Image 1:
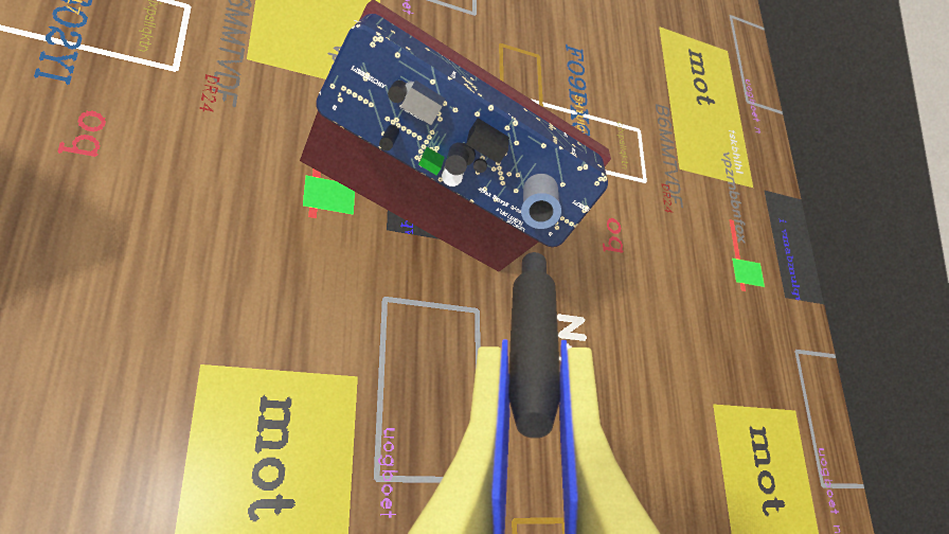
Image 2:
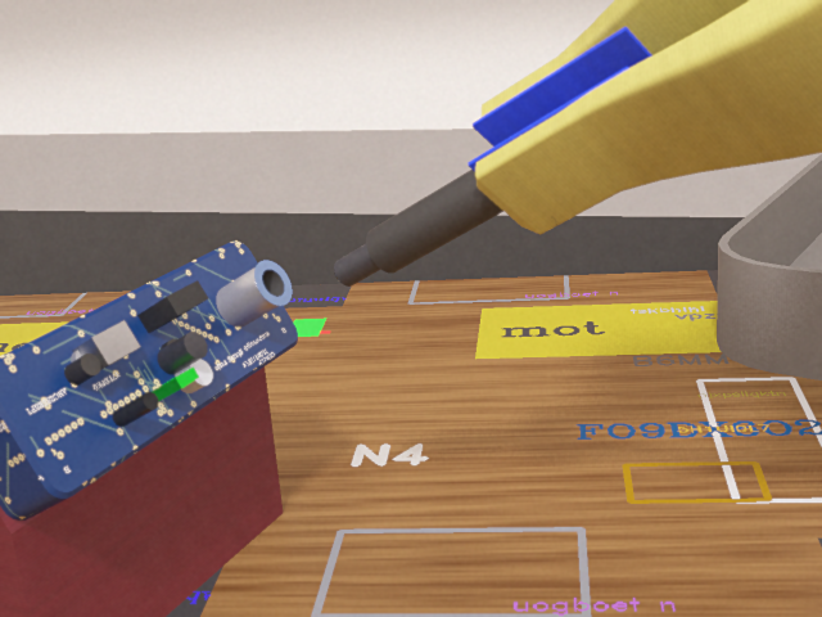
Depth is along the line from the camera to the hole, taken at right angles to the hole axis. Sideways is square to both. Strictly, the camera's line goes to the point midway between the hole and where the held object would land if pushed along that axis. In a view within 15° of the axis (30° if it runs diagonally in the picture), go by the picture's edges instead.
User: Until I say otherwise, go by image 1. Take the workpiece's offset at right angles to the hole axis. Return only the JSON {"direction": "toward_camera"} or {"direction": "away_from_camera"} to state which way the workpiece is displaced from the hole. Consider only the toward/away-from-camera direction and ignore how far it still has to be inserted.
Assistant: {"direction": "away_from_camera"}
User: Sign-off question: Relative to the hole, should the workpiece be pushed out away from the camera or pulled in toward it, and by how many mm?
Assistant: In toward the camera, 5 mm
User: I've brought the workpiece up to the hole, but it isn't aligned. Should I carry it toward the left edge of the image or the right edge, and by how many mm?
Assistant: The right edge, 2 mm
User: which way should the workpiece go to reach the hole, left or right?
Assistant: right
